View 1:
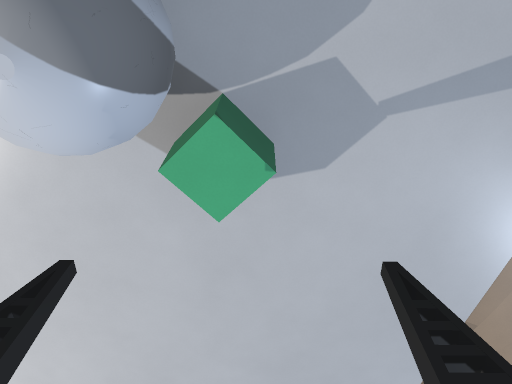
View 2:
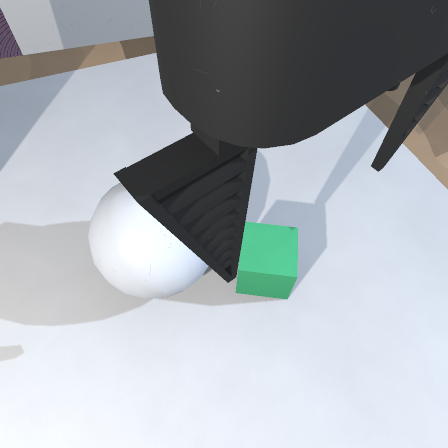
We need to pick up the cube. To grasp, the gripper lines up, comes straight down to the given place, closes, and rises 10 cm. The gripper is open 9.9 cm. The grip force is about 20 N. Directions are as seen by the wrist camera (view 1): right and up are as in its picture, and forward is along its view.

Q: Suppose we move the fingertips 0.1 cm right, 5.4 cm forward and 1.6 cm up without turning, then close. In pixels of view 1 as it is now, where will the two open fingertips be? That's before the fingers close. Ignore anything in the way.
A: (131, 209) and (346, 210)

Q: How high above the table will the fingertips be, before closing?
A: 2.2 cm

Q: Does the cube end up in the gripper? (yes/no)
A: no

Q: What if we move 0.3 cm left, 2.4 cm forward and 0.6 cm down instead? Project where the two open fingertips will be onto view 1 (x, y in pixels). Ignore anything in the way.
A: (96, 270) and (353, 271)

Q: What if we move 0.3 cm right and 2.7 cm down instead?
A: (84, 349) and (390, 351)

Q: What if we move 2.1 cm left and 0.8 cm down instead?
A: (10, 291) and (316, 293)
